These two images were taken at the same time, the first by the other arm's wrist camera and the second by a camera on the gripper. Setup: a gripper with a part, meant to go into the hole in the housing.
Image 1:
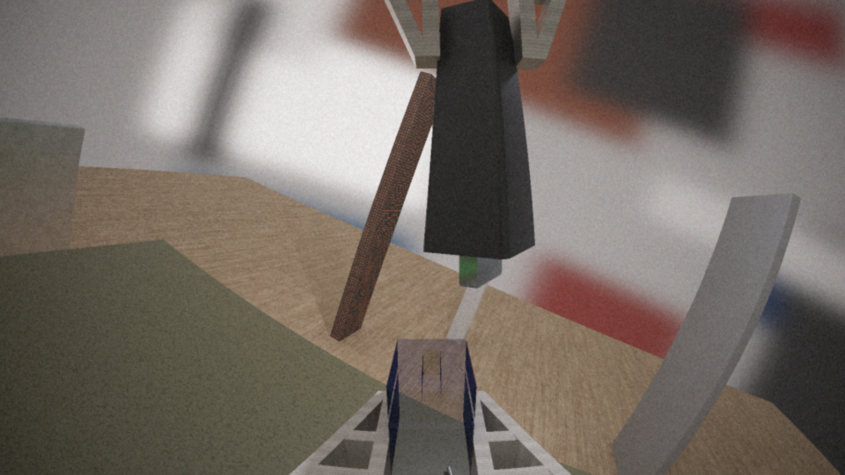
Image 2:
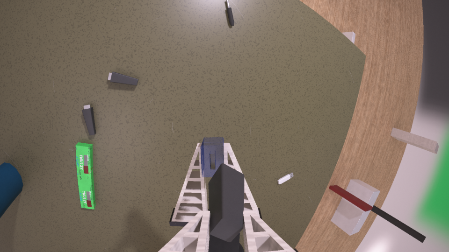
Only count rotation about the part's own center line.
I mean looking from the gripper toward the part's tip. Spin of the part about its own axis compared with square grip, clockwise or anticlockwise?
clockwise

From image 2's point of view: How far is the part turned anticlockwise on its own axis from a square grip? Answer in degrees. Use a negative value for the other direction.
-32

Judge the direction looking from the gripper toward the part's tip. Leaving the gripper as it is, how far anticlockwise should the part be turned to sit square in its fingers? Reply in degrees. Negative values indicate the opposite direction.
32
